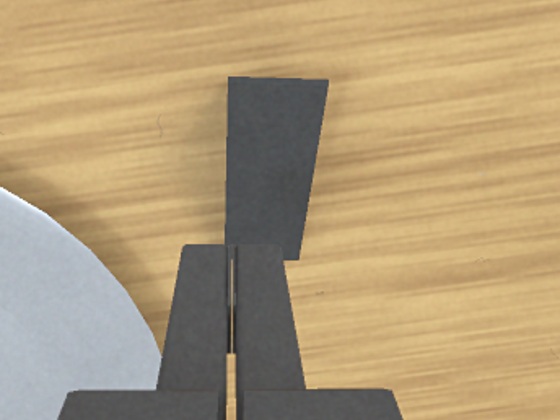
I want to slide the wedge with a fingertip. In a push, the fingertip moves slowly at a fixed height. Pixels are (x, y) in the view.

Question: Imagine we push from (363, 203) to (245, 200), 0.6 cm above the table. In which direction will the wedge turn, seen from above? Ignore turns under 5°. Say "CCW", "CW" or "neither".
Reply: CW
